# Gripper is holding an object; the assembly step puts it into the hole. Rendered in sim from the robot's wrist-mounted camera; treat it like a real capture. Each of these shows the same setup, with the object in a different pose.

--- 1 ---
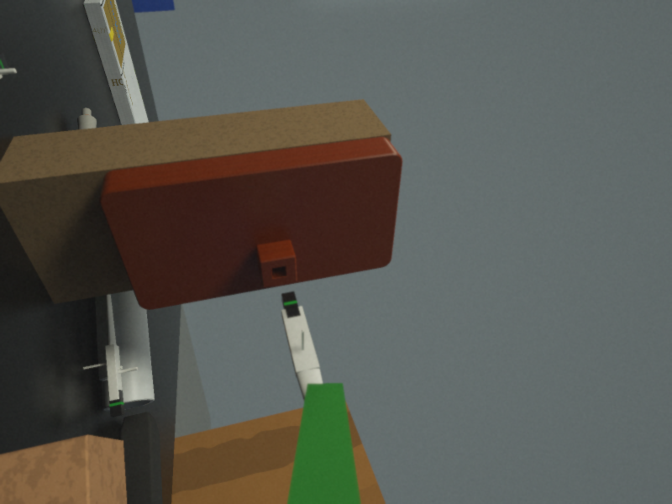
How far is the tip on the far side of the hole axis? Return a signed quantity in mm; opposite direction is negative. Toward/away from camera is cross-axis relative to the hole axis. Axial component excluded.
-0.8

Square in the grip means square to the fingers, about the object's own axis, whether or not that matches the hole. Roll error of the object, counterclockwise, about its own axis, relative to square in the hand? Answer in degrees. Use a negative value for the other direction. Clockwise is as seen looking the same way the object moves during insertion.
0.2

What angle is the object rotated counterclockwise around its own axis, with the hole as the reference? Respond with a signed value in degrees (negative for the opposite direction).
-0.4

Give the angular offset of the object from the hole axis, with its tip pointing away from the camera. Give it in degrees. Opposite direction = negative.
-7.4

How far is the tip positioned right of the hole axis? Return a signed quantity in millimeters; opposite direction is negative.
0.7
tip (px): (287, 296)

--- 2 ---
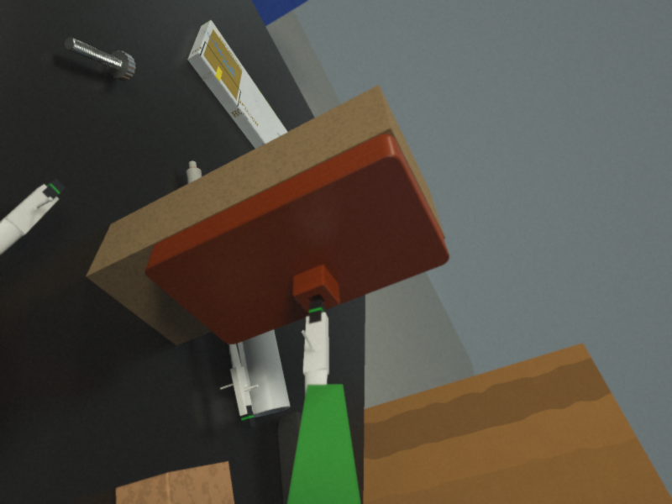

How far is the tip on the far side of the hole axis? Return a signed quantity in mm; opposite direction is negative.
-1.4

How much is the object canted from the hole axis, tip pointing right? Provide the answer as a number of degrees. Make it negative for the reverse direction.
2.1

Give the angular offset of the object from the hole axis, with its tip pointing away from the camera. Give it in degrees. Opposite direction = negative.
3.7

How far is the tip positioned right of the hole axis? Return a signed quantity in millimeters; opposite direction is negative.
0.3
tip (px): (317, 304)
